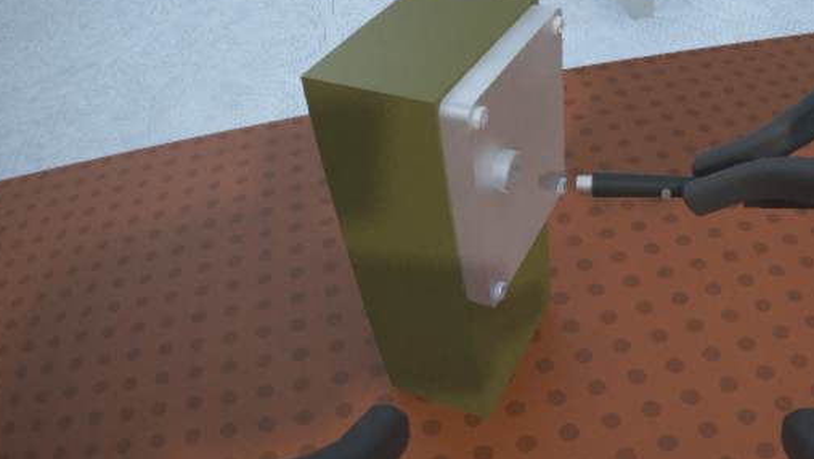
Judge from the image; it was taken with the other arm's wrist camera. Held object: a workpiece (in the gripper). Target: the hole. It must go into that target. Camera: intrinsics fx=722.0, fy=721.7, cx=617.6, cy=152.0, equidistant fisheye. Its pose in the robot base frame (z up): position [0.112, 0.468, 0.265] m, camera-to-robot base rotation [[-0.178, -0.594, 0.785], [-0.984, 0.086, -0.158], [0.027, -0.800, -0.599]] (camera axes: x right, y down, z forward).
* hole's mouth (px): (514, 172)
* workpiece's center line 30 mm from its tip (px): (678, 186)
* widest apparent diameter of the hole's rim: 18 px
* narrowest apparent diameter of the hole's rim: 6 px
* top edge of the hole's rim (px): (516, 164)
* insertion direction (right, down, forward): [-0.95, -0.20, 0.22]
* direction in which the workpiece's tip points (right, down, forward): [-0.98, -0.02, 0.21]
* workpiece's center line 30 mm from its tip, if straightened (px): (676, 205)
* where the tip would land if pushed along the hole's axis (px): (514, 169)
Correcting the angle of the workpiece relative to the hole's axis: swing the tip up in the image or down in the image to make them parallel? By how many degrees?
up, 10.6°
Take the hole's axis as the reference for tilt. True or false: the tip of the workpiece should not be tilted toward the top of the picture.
False
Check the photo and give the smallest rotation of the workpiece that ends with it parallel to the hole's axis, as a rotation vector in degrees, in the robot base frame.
[7, -4, -7]
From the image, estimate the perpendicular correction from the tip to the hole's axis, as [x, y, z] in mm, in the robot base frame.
[-0.1, 0.0, -1.3]
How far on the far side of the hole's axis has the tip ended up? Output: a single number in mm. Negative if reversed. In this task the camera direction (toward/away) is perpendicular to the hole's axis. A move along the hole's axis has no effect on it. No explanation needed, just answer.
-1
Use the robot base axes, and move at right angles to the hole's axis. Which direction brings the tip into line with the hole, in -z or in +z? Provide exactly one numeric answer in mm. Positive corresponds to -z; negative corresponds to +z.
1
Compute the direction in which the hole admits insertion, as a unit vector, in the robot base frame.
[0.46, 0.89, 0.00]
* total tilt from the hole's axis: 10.6°
